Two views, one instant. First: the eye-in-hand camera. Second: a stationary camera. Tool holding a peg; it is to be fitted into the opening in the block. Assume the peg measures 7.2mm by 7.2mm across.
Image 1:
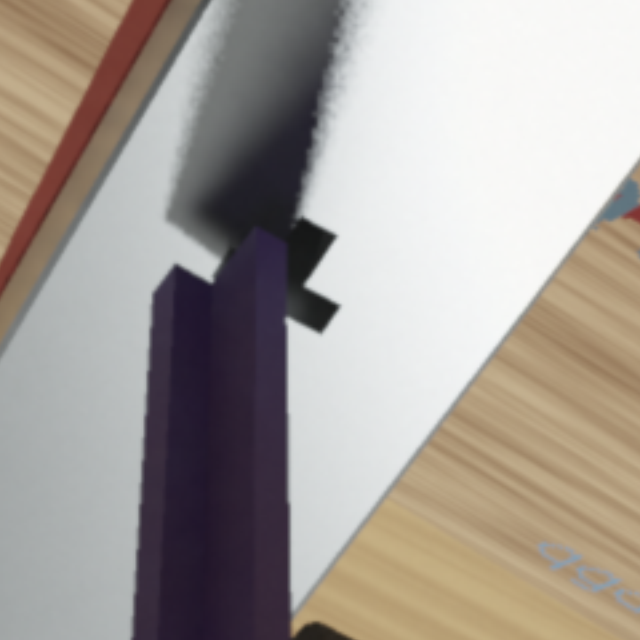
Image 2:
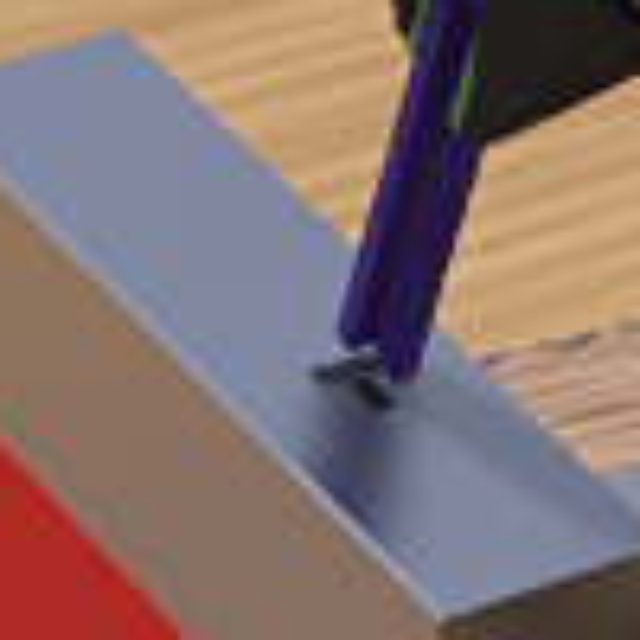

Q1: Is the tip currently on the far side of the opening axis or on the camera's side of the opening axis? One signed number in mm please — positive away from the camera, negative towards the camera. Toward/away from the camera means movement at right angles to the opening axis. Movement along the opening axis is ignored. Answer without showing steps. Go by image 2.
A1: 2

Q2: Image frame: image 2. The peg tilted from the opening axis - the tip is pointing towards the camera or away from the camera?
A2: away

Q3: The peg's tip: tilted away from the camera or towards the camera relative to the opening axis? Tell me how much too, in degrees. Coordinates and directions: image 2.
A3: 15.1° away

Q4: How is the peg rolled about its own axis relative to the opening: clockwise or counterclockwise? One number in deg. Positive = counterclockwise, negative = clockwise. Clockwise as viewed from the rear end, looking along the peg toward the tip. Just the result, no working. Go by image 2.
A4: -7.2

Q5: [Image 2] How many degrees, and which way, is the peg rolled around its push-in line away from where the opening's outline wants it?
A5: 7.2° clockwise.
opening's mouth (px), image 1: (292, 266)
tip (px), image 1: (236, 274)
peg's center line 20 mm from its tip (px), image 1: (234, 476)
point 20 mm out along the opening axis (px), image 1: (210, 496)
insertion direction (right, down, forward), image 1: [0.22, -0.60, 0.77]
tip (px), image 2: (386, 353)
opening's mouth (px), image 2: (361, 385)
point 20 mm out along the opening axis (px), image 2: (400, 207)
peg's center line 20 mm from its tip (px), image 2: (427, 217)
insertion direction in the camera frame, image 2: [-0.15, 0.85, 0.51]
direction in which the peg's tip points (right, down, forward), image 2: [-0.14, 0.68, 0.72]
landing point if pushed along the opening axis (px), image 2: (382, 373)
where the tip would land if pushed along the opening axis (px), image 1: (245, 251)

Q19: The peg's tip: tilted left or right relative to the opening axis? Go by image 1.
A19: left

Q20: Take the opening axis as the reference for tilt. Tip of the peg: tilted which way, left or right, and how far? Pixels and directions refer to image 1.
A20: 10.6° to the left
